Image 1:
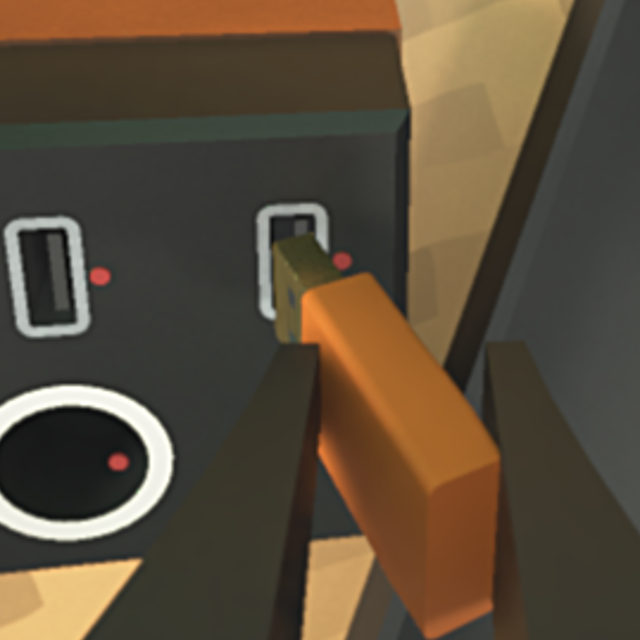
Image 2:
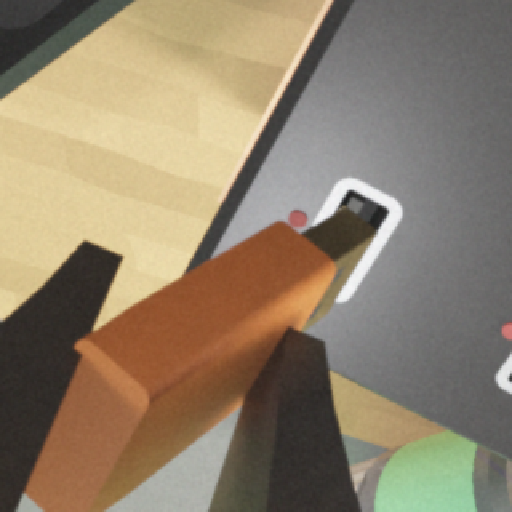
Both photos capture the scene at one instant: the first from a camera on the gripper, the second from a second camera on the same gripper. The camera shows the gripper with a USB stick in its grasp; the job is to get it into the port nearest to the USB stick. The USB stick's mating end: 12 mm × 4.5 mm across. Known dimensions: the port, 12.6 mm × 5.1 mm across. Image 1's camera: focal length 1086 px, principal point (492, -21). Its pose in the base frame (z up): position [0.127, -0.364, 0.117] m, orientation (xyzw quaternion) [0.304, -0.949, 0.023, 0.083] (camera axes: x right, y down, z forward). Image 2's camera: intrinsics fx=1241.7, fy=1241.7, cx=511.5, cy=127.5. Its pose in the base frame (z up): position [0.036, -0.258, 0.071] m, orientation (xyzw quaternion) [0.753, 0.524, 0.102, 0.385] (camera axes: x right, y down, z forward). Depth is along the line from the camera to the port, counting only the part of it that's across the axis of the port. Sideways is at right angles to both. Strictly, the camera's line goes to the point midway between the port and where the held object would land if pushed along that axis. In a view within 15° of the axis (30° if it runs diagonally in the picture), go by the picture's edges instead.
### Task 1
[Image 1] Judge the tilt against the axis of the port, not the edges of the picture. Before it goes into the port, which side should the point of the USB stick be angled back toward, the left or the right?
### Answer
It should be angled back toward the right.
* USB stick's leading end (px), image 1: (293, 282)
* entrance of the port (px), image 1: (293, 262)
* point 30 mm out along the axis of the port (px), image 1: (292, 470)
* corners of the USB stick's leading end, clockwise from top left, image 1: (271, 241), (312, 230), (313, 321), (274, 334)
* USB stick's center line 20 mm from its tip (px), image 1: (369, 401)
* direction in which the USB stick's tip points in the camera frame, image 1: [-0.50, -0.33, 0.80]
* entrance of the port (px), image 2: (343, 241)
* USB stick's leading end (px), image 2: (336, 260)
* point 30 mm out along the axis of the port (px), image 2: (271, 434)
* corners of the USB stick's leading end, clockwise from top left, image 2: (346, 203), (380, 231), (327, 314), (295, 287)
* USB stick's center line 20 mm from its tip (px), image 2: (222, 339)
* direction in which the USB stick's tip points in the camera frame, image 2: [0.38, -0.25, 0.89]
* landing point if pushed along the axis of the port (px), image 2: (343, 241)
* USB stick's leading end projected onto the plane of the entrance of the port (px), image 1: (293, 262)
